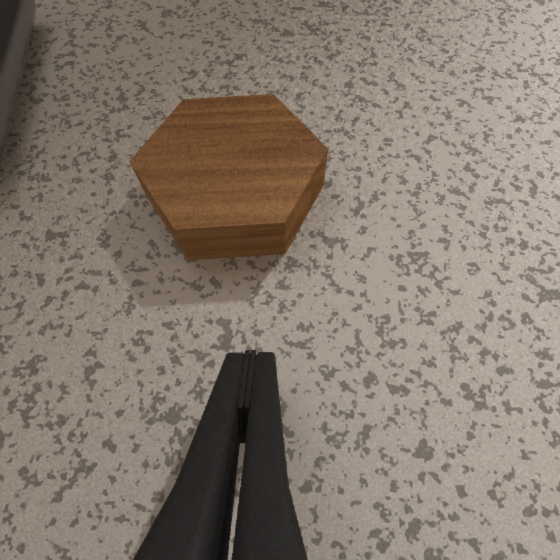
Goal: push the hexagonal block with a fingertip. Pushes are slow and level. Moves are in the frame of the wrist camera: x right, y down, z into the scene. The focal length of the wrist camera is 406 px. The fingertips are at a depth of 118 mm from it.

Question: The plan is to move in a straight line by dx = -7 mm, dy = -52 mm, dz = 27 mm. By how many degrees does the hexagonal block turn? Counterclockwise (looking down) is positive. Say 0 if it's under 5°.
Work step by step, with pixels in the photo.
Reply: The push goes from [251, 366] to [238, 204].
In the photo, it goes mostly up.
The center of mass is at [232, 174]. Projected to the push's height, it's at [231, 167].
The push's line passes through the center of mass.
Pushing up, through the center of mass, slides it with almost no turn.
Answer: 0
